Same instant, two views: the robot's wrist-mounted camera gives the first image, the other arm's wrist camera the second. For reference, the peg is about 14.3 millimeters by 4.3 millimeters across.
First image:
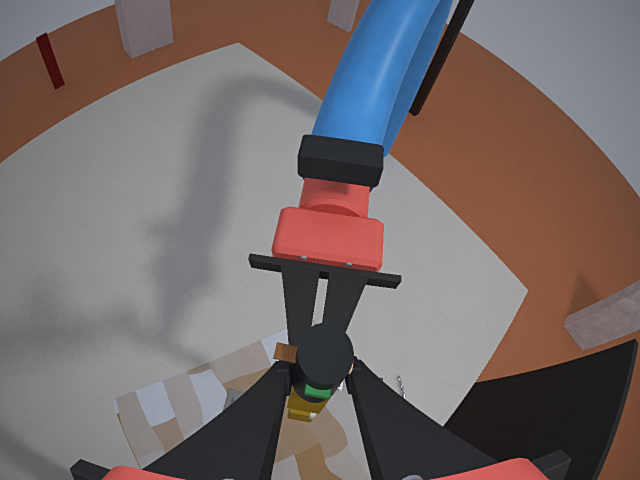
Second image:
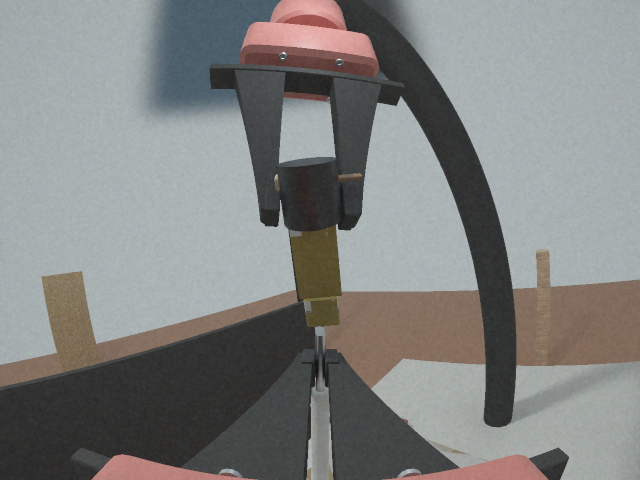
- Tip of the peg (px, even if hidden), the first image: [306, 394]
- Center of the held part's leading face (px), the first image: [302, 402]
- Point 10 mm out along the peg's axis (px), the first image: [306, 393]
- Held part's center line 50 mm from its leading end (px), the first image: [317, 371]
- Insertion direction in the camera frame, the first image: [-0.05, 0.50, 0.86]
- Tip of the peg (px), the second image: [320, 331]
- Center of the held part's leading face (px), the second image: [323, 311]
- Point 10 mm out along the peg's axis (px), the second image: [320, 310]
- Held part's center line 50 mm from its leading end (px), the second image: [312, 211]
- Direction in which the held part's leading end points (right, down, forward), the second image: [0.10, 0.93, 0.34]
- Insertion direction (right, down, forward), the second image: [0.00, 1.00, 0.03]
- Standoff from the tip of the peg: 8.1 mm
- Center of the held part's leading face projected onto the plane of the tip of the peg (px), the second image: [323, 327]
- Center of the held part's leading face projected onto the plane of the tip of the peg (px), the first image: [302, 402]
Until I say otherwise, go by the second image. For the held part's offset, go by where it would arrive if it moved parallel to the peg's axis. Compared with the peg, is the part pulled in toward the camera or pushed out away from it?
Pushed out
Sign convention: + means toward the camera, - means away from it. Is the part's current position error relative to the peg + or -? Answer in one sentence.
The error is -.
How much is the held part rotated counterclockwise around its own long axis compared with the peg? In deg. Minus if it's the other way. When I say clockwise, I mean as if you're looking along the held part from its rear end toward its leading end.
-4.3
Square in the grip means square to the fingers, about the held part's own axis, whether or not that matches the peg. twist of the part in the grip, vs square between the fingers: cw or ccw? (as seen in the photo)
cw
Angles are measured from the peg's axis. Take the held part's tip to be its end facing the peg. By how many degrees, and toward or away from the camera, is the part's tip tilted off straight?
18.8 degrees, away from the camera.
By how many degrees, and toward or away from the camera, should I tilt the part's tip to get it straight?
18.8 degrees, toward the camera.
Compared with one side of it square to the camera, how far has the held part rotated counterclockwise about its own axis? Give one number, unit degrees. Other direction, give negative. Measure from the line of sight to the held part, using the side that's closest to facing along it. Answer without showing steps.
-3.6
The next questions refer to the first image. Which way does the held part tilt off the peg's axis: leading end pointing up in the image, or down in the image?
Down
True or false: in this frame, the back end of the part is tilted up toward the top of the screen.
True
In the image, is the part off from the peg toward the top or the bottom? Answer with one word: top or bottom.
bottom
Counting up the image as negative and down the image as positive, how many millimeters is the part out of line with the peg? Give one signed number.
+5.8 mm
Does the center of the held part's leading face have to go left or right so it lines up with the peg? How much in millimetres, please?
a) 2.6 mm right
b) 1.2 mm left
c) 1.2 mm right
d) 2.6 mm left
a
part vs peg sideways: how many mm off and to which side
2.6 mm, left
